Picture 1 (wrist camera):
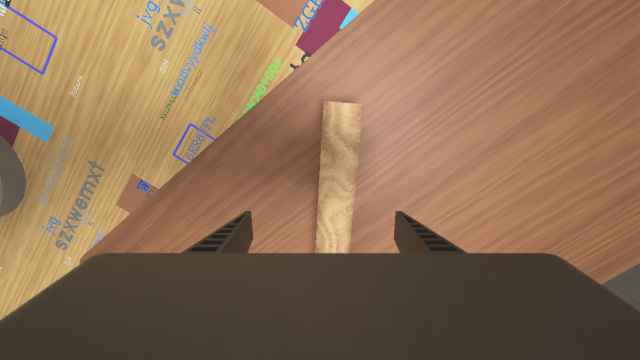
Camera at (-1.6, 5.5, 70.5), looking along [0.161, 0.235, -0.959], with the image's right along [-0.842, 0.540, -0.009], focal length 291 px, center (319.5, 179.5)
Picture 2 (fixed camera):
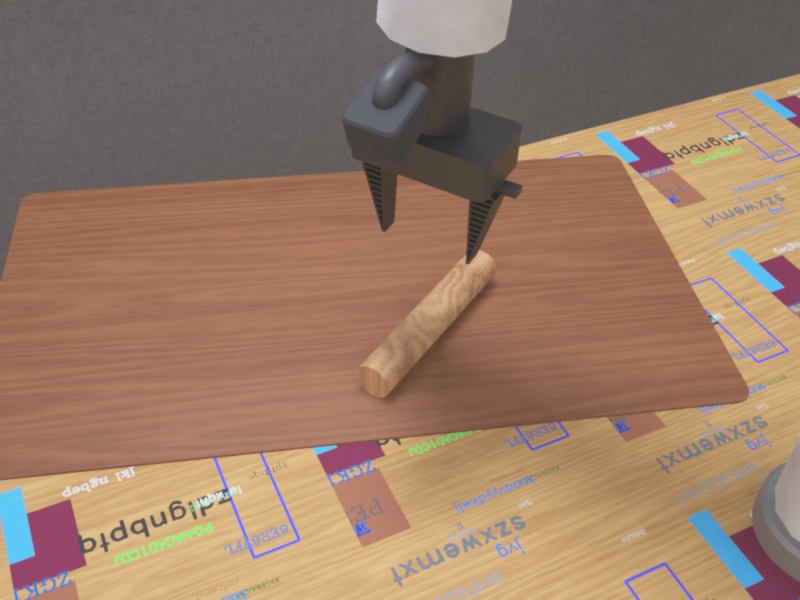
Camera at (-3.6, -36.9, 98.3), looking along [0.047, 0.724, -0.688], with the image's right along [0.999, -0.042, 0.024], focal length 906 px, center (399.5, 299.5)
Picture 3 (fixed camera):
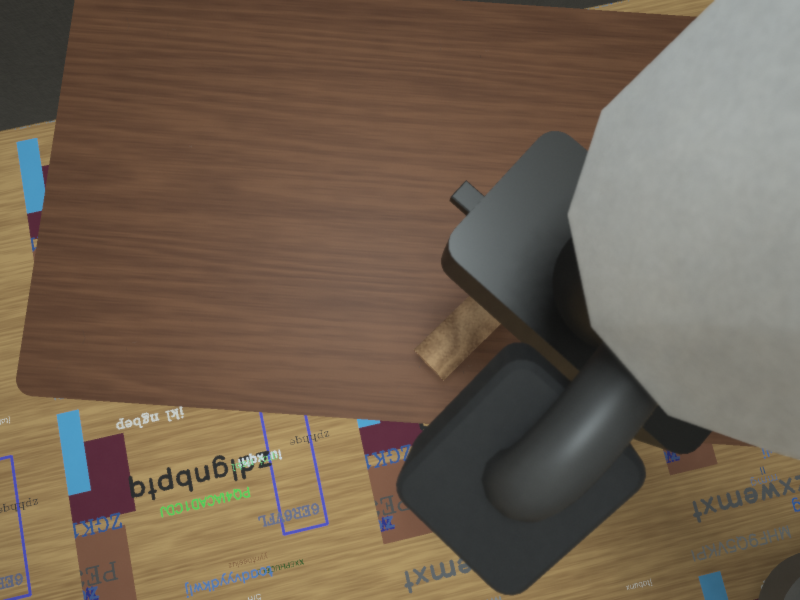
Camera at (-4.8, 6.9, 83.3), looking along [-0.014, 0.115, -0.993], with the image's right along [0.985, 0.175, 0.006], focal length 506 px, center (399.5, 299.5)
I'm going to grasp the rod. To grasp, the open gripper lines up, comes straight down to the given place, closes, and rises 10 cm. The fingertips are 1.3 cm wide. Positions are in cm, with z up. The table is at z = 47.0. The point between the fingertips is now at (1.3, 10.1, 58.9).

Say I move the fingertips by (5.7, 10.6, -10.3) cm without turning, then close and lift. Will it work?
No.

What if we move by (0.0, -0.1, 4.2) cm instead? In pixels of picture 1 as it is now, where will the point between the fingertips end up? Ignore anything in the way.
(322, 284)

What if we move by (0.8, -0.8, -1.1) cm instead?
(299, 210)

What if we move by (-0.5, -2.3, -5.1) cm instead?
(308, 152)
